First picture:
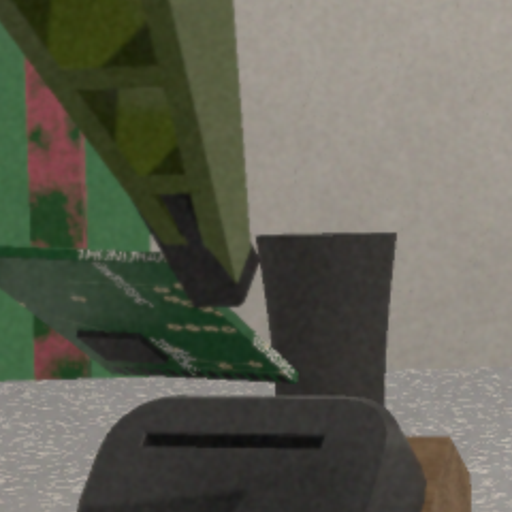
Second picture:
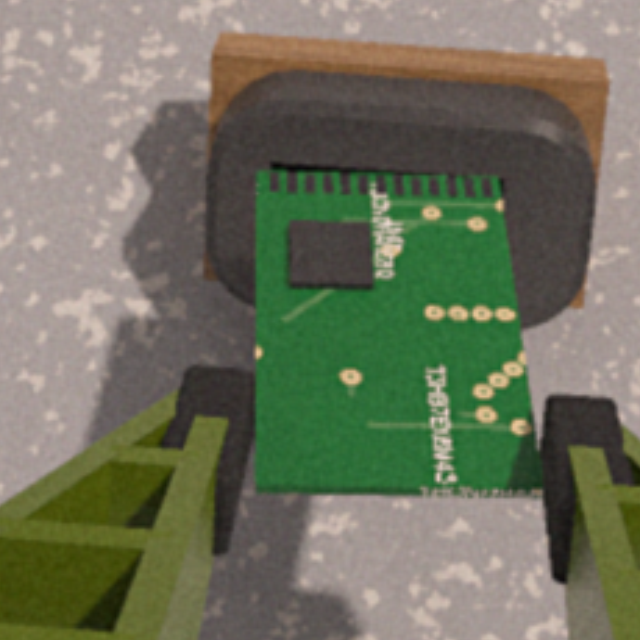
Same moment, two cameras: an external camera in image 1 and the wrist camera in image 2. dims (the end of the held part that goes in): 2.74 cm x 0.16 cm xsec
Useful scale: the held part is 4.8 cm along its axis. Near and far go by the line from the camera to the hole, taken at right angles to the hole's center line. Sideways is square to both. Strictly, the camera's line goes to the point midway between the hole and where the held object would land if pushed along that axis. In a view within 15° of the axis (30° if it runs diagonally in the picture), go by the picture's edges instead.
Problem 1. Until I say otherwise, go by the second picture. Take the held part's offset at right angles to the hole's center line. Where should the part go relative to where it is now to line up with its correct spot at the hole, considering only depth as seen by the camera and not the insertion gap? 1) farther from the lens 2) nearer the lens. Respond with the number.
1
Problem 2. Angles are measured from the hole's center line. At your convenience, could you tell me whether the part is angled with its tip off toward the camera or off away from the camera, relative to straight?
Toward
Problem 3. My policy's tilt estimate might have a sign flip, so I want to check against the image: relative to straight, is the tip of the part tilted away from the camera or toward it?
The tip is tilted toward the camera.
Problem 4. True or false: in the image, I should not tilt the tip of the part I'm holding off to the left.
True
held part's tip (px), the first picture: (205, 374)
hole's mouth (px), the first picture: (231, 440)
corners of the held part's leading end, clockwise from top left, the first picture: (114, 364), (299, 373), (297, 384), (112, 374)
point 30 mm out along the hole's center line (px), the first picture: (147, 313)
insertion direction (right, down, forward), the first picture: [0.21, 0.61, 0.76]
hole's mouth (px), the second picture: (385, 180)
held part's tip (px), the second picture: (377, 178)
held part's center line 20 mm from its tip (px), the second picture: (385, 295)
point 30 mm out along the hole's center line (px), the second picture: (377, 277)
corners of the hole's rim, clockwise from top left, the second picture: (269, 163), (503, 180), (502, 197), (268, 180)
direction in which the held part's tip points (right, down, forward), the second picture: [-0.01, -0.64, 0.77]
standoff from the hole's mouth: 11 mm
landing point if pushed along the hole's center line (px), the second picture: (380, 148)
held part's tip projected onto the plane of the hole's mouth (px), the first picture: (233, 417)
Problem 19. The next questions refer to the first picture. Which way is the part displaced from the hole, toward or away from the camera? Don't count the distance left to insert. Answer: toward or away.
away
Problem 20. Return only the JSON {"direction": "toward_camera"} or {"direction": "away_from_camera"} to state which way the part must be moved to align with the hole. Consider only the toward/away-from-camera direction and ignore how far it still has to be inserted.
{"direction": "toward_camera"}
